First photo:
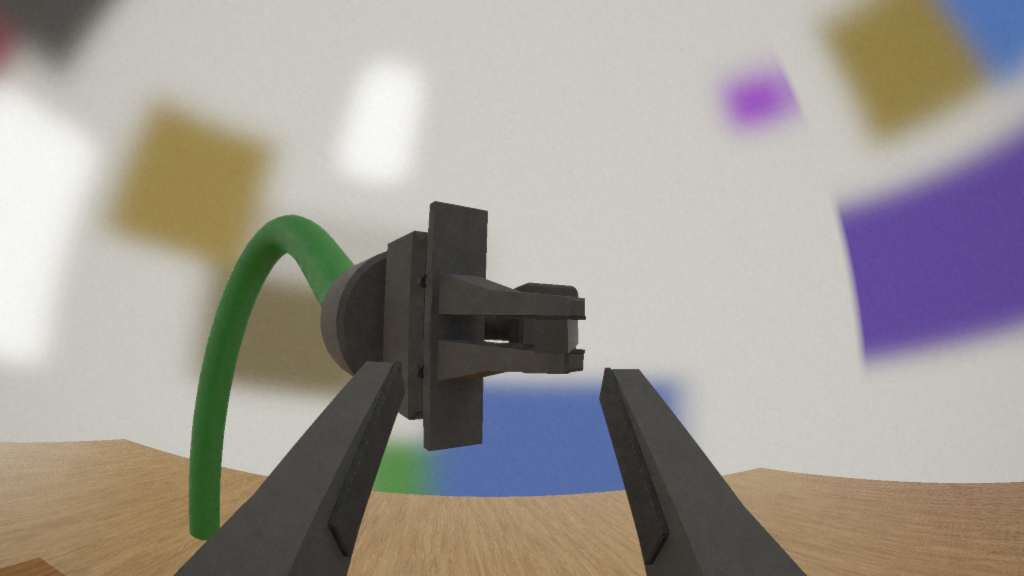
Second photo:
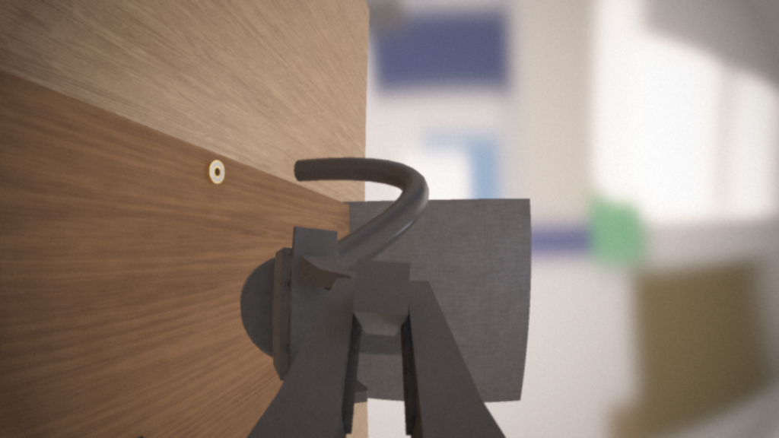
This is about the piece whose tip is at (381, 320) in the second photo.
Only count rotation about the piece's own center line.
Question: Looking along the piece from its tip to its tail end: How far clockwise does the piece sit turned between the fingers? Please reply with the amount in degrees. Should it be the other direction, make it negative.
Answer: -2
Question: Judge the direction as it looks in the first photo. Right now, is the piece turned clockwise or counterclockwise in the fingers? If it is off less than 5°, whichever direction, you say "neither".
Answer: neither
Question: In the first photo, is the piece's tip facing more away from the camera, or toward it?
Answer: Toward
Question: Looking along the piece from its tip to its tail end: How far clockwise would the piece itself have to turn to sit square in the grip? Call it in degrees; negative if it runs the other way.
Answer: 2
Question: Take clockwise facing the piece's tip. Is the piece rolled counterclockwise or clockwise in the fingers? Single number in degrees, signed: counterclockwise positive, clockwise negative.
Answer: 2
